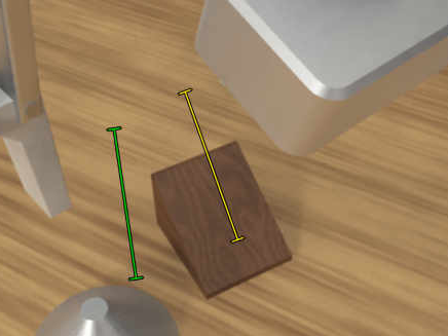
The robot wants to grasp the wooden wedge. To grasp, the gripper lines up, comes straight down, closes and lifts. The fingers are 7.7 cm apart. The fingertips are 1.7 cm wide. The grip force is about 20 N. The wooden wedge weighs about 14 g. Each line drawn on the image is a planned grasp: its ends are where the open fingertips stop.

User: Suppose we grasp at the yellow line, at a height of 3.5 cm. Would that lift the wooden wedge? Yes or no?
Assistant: No
